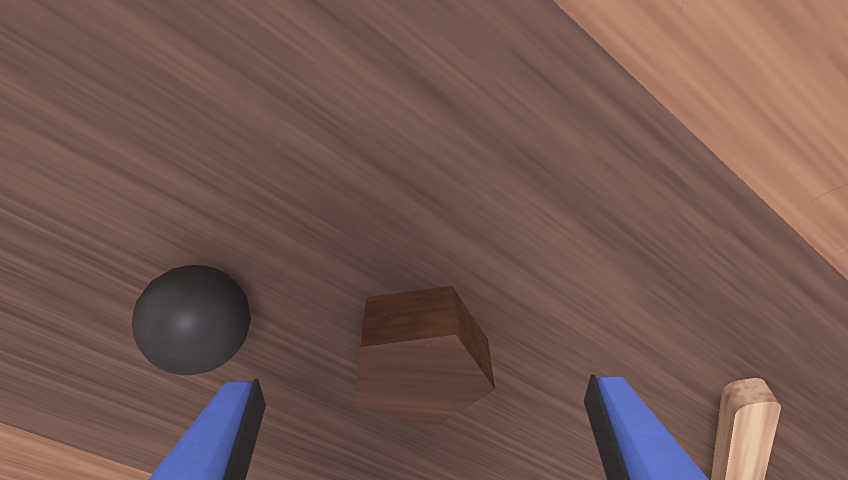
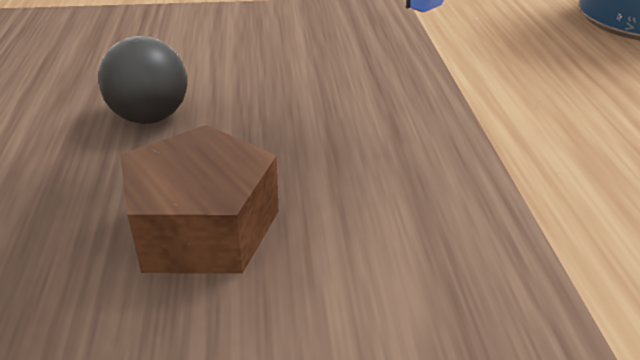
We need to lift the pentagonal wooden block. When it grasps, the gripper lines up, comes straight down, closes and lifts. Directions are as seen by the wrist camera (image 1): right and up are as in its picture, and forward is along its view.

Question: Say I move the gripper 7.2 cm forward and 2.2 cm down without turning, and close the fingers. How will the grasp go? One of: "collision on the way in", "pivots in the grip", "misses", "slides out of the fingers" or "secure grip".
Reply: misses

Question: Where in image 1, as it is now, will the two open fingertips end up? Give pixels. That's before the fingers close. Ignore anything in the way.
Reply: (324, 396) and (522, 394)

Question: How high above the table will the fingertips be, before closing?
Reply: 2.9 cm
